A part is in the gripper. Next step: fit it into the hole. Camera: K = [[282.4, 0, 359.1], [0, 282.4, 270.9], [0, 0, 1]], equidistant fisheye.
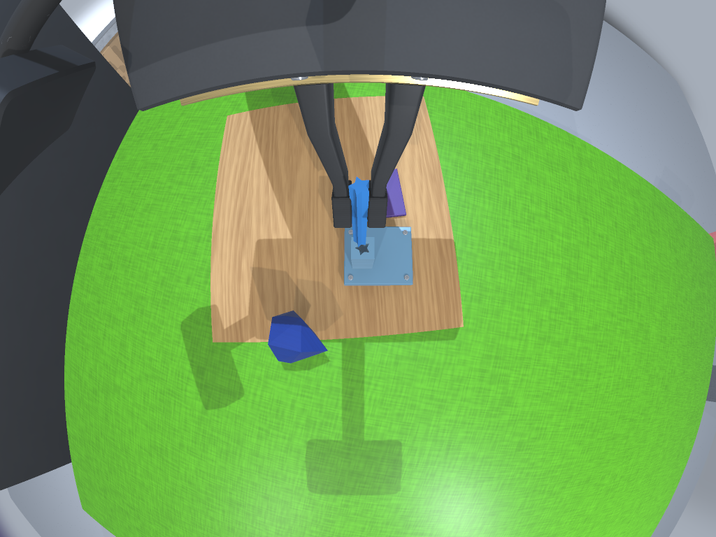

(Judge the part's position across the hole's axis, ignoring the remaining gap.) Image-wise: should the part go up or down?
Down
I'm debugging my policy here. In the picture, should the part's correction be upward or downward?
Downward
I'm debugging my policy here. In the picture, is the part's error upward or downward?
Upward
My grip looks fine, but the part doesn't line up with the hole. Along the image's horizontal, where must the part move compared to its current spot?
To the right of it.
